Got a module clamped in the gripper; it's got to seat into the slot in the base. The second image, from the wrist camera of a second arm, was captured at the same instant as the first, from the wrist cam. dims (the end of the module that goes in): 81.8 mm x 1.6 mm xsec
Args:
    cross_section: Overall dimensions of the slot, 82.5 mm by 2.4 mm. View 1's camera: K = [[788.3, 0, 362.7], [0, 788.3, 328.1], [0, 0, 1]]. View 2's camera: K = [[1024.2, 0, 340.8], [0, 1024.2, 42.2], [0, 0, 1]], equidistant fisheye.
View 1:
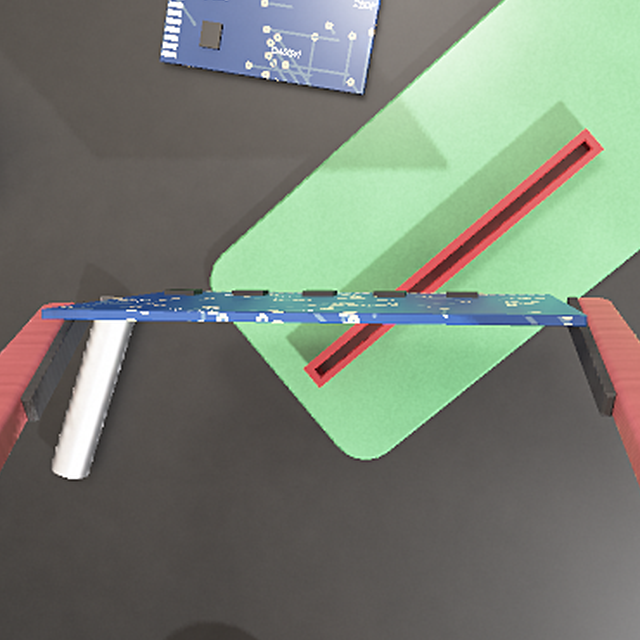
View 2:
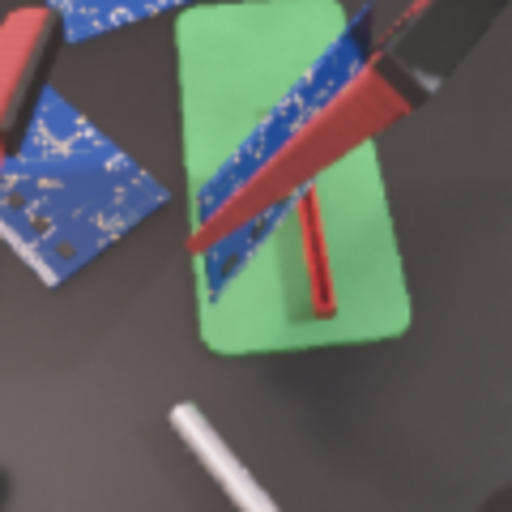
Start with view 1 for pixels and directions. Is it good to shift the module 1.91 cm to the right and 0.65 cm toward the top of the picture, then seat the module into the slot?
Not yet. Twist the module 41 deg anticlockwise, as seen from its rear end. Then make that move, and slide it straight in.
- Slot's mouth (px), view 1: (447, 263)
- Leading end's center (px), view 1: (353, 296)
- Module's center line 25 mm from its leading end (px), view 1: (333, 304)
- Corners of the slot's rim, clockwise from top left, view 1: (317, 366), (580, 144), (587, 151), (324, 374)
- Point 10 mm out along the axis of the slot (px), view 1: (445, 264)
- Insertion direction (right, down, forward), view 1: [0.14, -0.11, 0.98]
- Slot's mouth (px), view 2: (306, 194)
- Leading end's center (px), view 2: (291, 206)
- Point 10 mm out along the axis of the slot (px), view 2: (307, 176)
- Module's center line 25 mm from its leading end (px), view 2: (292, 155)
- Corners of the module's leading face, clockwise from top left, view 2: (356, 123), (360, 125), (218, 301), (213, 298)
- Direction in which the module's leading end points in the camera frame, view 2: [-0.04, 0.70, 0.71]
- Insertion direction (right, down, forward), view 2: [-0.04, 0.69, 0.72]
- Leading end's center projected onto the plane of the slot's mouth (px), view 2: (291, 244)
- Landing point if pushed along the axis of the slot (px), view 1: (366, 290)
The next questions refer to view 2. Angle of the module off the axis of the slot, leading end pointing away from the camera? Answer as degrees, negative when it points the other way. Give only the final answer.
-1
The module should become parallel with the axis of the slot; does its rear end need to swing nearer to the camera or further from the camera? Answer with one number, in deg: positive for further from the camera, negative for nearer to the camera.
-1
